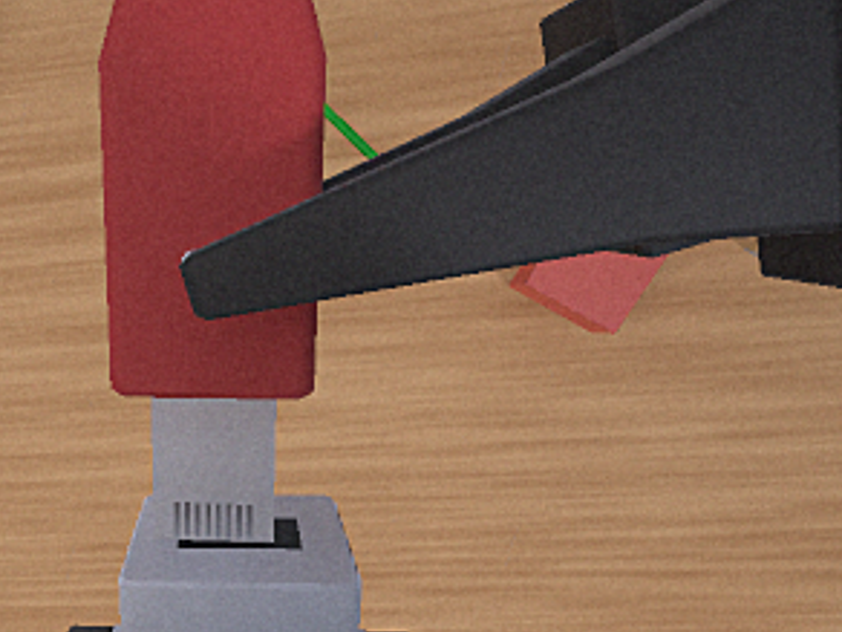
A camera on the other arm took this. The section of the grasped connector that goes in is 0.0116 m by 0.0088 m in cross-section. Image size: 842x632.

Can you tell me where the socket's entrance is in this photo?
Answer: [239, 532]
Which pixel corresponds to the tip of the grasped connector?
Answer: [216, 529]
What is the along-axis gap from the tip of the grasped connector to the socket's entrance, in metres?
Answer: 0.0004
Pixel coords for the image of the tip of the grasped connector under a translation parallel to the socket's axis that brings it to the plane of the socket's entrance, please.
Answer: [216, 532]
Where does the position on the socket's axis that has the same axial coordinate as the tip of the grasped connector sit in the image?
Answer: [239, 529]
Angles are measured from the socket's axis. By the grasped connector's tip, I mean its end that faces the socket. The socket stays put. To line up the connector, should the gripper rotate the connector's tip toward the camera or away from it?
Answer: Rotate the tip 2° away from the camera.
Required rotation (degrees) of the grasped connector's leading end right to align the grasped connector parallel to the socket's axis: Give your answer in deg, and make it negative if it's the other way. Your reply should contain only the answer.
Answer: 0
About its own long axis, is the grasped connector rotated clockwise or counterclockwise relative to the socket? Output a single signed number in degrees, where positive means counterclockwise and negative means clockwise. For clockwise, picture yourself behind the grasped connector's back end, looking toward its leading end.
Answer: -3
